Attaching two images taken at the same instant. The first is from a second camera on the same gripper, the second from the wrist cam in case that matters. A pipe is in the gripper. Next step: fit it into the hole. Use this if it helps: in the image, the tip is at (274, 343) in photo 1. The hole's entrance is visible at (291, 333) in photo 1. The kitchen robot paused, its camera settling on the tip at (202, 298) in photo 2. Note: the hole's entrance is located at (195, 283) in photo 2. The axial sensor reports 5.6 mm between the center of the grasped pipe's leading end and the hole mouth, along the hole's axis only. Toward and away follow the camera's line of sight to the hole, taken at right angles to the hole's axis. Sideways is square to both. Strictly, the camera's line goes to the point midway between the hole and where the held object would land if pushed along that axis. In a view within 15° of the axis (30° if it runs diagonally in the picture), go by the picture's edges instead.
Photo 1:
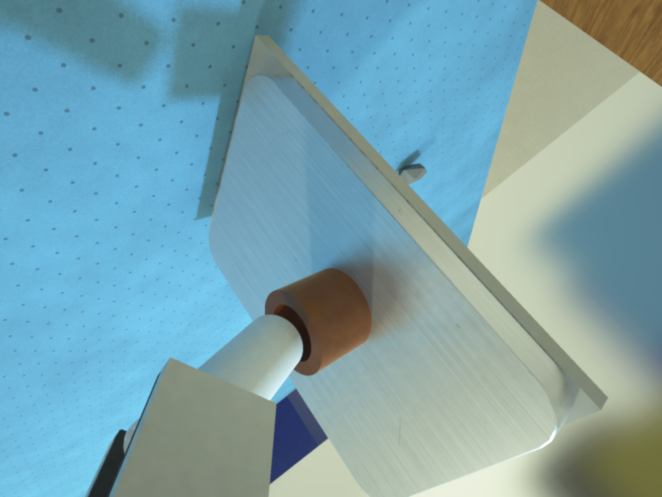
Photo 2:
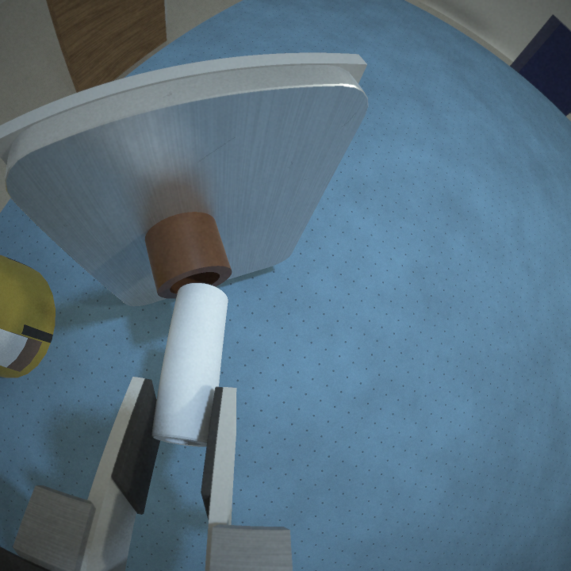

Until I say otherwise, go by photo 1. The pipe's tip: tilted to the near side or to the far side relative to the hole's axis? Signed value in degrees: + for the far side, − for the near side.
29

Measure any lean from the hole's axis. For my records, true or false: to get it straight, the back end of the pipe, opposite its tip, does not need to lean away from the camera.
False

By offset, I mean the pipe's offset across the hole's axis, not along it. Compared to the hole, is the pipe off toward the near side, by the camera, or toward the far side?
Toward the far side, 0.9 mm.

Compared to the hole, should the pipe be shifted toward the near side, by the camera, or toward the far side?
Toward the near side, 0.9 mm.

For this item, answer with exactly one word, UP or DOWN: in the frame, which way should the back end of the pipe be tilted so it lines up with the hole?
UP

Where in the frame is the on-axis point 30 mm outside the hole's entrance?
(190, 386)

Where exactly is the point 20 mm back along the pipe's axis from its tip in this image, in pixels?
(236, 383)

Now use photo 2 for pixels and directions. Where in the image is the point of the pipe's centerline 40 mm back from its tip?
(184, 422)

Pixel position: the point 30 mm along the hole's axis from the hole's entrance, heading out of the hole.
(224, 372)

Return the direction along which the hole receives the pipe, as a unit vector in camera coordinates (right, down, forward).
[-0.35, -0.91, 0.21]

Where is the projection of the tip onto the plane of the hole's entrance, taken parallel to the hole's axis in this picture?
(197, 282)

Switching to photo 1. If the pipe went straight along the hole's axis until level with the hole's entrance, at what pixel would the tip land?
(290, 334)
